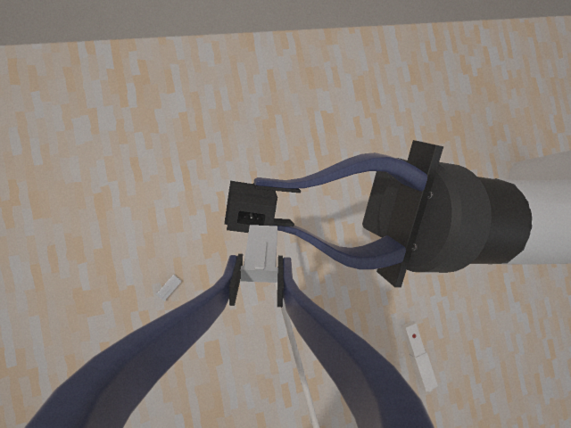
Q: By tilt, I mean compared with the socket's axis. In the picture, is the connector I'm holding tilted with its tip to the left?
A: No
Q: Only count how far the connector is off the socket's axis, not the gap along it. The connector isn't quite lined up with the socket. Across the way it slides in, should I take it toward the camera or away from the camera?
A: toward
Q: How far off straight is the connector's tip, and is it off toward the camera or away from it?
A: 17°, toward the camera
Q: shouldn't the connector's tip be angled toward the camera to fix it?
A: no
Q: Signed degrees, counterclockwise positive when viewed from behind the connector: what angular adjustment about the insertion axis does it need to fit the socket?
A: -8
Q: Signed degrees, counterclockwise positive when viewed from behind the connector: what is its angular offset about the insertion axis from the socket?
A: +8
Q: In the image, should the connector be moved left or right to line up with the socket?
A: Left
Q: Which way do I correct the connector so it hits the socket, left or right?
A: left
